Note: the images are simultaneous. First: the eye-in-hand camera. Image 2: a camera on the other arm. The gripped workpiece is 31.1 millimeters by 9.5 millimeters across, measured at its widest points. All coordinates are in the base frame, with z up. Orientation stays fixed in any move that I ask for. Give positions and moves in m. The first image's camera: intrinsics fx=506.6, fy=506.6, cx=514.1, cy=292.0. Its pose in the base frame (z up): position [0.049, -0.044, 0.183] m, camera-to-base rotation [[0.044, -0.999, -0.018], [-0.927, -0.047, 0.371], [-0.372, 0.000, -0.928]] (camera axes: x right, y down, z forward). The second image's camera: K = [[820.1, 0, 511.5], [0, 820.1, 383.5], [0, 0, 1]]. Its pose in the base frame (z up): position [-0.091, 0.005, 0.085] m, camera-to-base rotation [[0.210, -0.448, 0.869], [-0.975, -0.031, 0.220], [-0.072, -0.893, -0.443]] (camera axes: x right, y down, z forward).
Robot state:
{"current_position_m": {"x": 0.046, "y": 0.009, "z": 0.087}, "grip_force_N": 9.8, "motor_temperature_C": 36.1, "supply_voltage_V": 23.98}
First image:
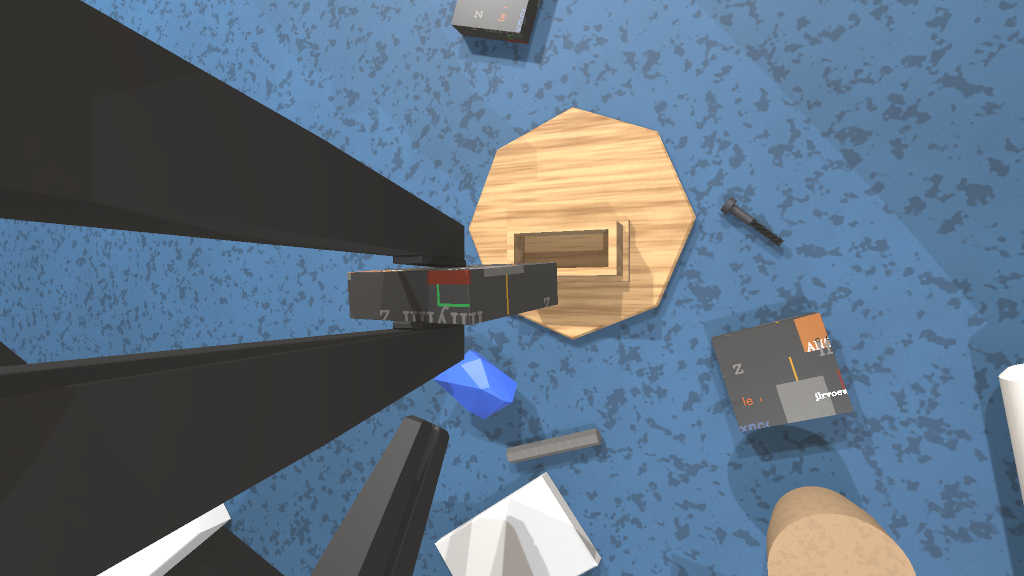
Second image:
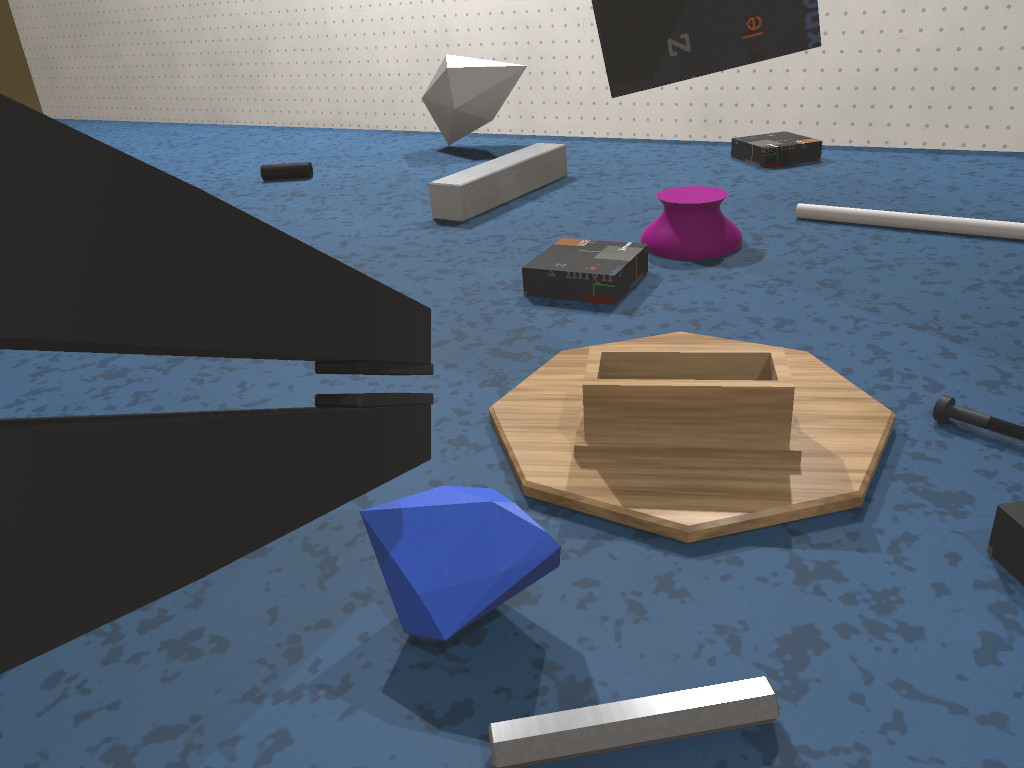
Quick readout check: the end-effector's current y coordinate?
0.009
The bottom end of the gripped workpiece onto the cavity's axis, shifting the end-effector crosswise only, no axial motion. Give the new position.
{"x": 0.059, "y": 0.012, "z": 0.087}
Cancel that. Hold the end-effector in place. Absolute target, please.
{"x": 0.046, "y": 0.009, "z": 0.087}
